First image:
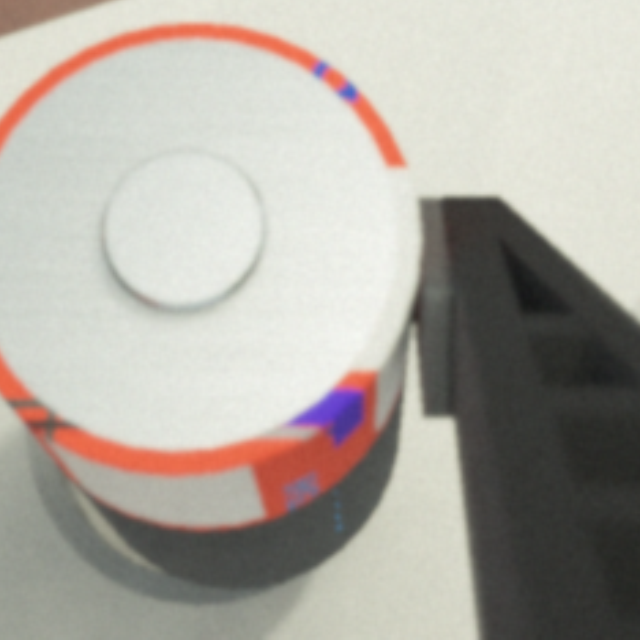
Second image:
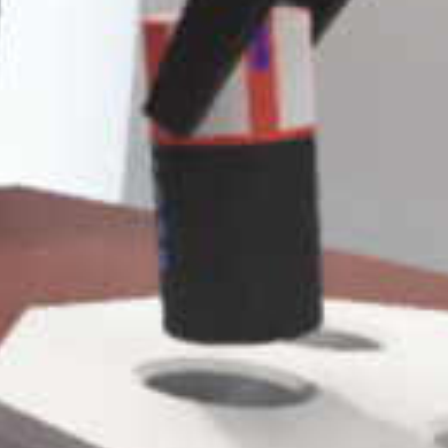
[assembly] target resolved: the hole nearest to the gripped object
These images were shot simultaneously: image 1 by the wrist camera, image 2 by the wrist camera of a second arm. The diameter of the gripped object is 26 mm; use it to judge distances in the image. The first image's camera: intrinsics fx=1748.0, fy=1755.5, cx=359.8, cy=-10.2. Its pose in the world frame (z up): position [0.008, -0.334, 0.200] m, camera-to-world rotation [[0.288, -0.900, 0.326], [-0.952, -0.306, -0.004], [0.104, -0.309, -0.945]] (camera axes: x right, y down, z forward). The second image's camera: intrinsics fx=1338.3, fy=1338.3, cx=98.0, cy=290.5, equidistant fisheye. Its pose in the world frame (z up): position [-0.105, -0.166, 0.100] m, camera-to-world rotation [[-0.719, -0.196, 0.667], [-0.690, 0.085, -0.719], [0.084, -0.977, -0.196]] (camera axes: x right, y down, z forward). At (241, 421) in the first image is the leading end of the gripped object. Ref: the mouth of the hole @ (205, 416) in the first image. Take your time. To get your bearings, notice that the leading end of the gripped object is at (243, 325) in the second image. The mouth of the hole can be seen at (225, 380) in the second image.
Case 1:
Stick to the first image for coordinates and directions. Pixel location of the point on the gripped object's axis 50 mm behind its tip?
(185, 233)
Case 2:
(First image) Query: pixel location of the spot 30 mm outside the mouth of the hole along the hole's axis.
(214, 381)
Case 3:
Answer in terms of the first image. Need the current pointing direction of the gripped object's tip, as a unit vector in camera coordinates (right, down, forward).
[0.00, 0.43, 0.90]
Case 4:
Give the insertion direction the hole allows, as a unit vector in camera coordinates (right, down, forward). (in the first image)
[-0.10, 0.31, 0.95]
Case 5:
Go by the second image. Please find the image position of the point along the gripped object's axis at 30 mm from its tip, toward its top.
(233, 140)
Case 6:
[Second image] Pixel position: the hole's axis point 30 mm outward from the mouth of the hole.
(244, 196)
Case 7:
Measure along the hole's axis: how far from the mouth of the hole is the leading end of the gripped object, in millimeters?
8.8 mm
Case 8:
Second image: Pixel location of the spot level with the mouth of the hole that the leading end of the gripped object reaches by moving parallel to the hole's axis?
(237, 378)
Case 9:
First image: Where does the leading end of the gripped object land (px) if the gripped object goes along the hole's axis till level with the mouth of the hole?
(237, 429)
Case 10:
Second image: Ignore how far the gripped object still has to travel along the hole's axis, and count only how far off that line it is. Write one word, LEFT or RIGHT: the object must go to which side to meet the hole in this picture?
LEFT
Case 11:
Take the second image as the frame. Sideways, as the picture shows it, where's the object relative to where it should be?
Too far right
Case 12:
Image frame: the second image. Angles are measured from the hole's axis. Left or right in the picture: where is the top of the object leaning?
Left
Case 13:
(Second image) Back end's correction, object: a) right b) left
a
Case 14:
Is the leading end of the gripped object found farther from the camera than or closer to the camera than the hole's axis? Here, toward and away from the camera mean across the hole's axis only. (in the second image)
farther
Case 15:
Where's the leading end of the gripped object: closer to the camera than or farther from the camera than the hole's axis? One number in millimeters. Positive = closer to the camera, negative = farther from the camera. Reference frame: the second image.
-2.2
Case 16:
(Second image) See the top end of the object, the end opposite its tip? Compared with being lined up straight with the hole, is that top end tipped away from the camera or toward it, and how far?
Toward the camera, 3.1 degrees.
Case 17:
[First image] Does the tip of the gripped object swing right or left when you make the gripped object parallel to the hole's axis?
left
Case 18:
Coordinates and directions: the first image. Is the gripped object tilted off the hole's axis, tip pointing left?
no
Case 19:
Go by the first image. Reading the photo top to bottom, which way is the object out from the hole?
Toward the bottom
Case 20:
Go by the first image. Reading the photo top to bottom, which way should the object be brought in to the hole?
Toward the top
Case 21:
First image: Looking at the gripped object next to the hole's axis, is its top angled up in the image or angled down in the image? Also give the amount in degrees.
up, 7.2 degrees
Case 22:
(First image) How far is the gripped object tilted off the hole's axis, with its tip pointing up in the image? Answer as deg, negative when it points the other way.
-7.2
